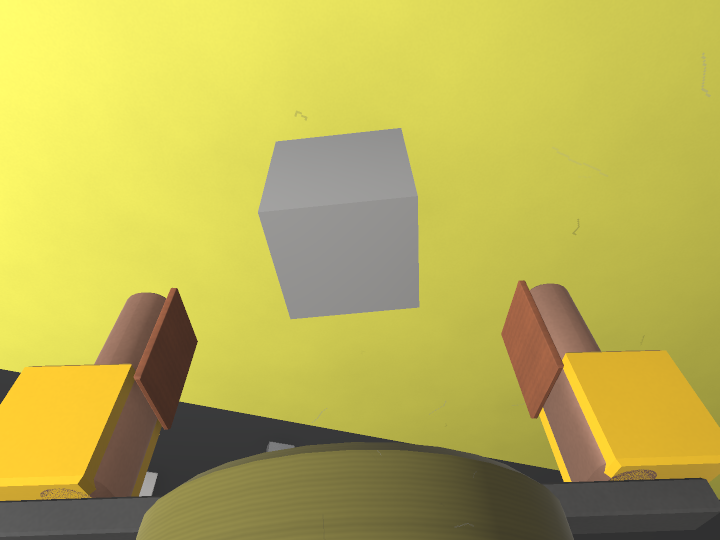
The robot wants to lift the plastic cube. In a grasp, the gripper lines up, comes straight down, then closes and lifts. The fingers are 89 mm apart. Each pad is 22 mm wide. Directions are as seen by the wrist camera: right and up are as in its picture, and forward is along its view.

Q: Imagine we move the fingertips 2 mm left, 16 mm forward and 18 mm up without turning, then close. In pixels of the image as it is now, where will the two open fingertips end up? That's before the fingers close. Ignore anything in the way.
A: [201, 252] and [483, 246]

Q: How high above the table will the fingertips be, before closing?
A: 36 mm

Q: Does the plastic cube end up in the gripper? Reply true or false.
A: true

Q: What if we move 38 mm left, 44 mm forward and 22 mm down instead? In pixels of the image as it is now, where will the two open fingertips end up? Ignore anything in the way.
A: [133, 363] and [369, 356]

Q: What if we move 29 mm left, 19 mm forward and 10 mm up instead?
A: [121, 277] and [400, 271]
